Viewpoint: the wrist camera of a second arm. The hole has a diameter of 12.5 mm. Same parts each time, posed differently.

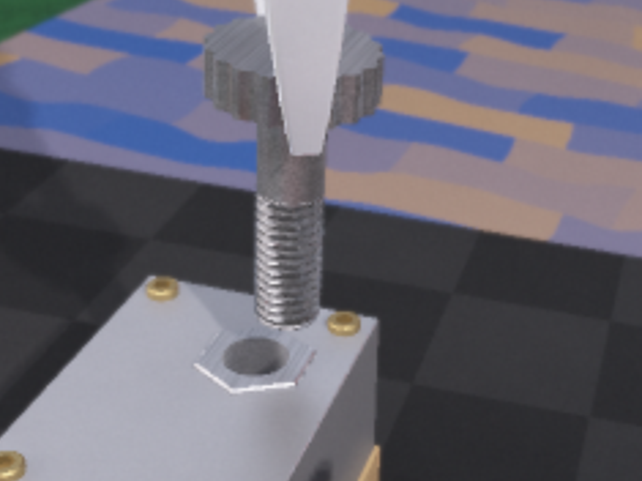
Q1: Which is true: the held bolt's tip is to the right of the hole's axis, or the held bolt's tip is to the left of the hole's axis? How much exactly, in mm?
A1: right, 6 mm

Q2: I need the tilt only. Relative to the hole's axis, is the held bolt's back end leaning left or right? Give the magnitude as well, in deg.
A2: right, 2°

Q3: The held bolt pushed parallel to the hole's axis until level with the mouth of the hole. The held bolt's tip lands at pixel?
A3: (287, 355)

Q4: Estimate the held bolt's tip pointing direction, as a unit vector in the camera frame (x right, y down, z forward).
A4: [-0.13, 0.84, 0.53]

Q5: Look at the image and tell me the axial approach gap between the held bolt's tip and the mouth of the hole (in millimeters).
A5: 9 mm

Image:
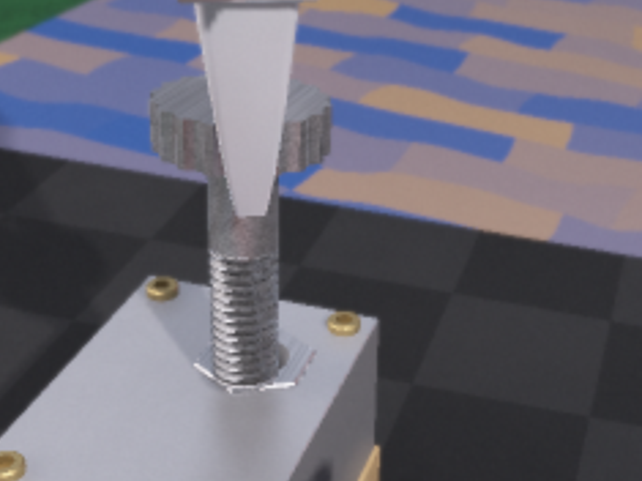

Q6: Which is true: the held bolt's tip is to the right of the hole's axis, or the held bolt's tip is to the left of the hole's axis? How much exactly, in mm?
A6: left, 2 mm

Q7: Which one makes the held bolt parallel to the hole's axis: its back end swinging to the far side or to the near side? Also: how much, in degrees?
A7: near side, 6°

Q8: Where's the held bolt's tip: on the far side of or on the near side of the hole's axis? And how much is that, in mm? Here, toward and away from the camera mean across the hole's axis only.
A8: near side, 8 mm

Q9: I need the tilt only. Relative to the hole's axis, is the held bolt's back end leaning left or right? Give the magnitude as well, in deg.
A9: right, 1°

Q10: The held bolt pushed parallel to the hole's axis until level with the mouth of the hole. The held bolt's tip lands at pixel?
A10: (245, 381)

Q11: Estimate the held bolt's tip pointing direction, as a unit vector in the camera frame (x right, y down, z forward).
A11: [-0.09, 0.89, 0.45]

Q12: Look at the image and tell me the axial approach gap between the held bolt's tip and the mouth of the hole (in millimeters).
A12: 1 mm

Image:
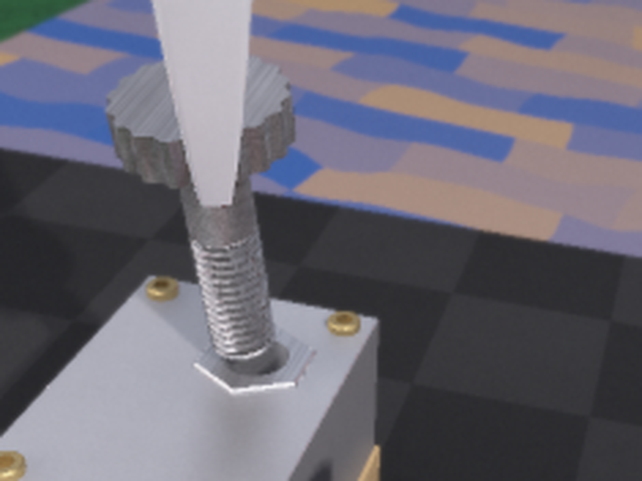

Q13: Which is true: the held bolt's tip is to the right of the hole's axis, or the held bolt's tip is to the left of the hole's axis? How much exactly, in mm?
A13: left, 2 mm

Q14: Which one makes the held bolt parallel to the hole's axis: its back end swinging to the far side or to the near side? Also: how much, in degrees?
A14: far side, 6°

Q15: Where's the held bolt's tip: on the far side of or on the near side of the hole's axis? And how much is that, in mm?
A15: far side, 1 mm

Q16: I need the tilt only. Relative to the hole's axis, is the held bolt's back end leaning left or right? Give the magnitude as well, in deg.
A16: left, 6°

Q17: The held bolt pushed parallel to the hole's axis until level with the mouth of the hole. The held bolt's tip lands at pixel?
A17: (244, 354)

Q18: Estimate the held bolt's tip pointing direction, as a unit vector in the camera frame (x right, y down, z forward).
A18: [-0.01, 0.77, 0.64]

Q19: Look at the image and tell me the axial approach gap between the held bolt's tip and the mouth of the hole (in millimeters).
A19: 3 mm

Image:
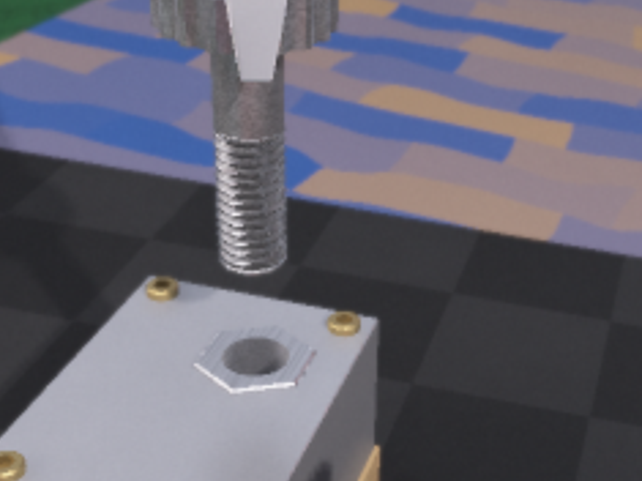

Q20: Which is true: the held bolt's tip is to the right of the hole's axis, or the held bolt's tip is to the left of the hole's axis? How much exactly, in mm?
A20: 0 mm

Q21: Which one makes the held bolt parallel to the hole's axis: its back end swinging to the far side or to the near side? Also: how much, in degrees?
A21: 0°

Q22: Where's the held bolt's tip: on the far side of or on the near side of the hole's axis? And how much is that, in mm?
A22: 0 mm

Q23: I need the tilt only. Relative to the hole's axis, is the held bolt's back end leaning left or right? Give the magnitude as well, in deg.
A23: 0°

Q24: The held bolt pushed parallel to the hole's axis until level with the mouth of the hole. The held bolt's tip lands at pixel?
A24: (255, 356)

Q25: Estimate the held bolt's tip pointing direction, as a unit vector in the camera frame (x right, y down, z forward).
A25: [-0.09, 0.84, 0.53]

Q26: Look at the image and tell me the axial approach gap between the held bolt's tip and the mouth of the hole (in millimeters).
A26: 21 mm
